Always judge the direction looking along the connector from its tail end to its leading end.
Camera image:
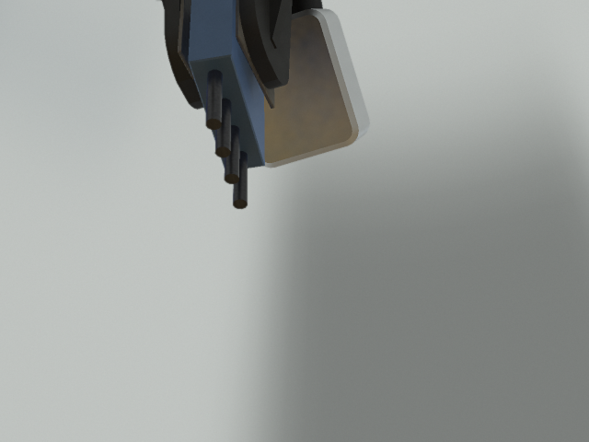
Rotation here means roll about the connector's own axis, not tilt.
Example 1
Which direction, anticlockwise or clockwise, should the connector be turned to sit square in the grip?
Clockwise
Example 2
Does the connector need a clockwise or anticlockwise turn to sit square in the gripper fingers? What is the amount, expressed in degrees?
Clockwise, 9 degrees
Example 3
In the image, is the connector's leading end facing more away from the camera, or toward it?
Toward
